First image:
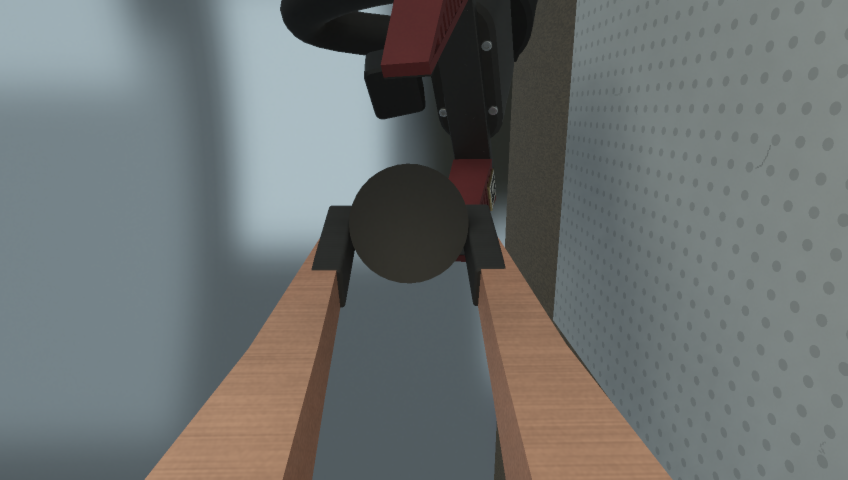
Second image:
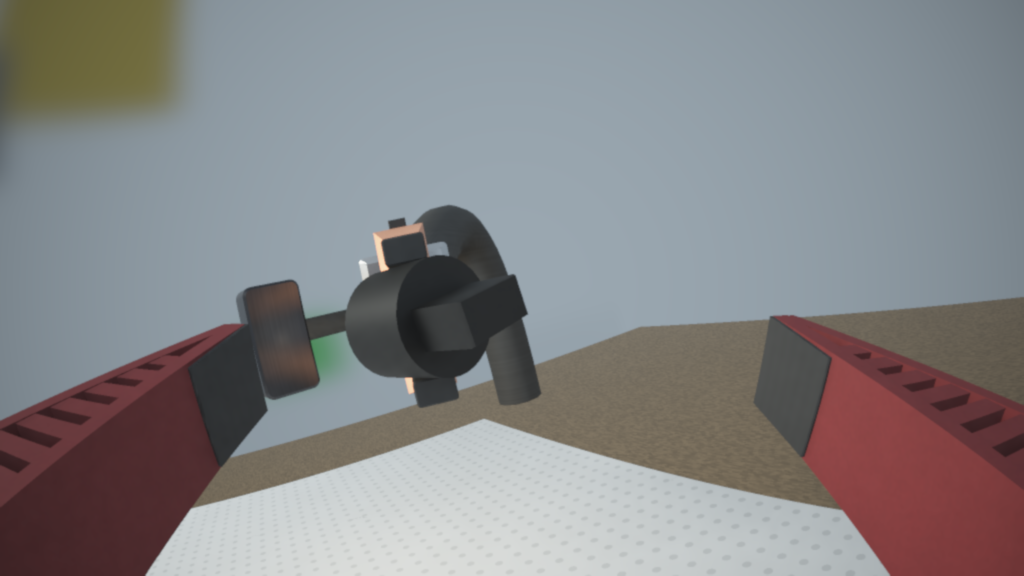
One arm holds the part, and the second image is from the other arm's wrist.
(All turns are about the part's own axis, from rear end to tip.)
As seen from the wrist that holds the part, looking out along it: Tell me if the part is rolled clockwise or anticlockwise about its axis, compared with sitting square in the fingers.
clockwise
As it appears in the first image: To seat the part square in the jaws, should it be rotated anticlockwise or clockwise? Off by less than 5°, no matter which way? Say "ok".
anticlockwise
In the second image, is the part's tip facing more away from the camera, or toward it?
toward
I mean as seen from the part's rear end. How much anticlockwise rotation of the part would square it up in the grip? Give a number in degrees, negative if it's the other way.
+9
